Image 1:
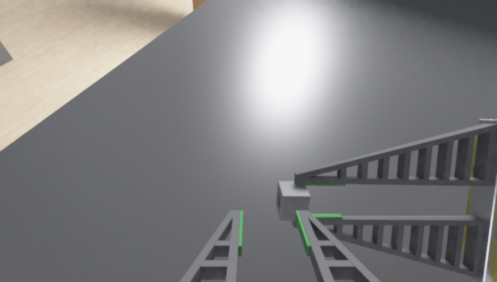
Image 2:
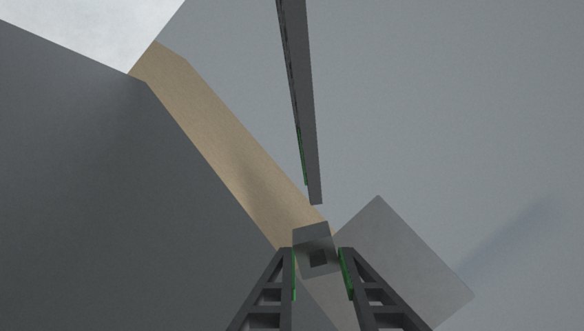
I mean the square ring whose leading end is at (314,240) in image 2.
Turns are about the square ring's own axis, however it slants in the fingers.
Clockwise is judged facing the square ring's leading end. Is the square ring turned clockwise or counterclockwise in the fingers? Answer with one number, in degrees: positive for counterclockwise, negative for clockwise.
-16
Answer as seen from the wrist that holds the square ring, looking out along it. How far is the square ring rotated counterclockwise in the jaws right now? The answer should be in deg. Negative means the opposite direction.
16
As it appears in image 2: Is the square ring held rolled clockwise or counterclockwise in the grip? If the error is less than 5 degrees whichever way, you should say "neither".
counterclockwise
